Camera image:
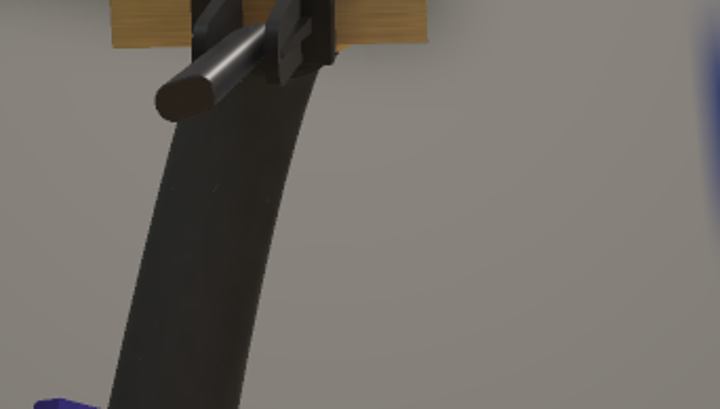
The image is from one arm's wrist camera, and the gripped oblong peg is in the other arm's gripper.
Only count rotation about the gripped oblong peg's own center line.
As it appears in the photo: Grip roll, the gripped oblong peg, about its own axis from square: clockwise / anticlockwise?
anticlockwise
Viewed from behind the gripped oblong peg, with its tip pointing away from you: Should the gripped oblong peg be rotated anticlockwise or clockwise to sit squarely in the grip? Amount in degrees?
anticlockwise, 19°
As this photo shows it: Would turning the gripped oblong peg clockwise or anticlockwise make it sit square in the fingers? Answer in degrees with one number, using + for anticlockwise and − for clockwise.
-19
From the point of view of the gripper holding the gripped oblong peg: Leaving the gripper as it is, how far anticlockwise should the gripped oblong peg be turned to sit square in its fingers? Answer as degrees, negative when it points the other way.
19
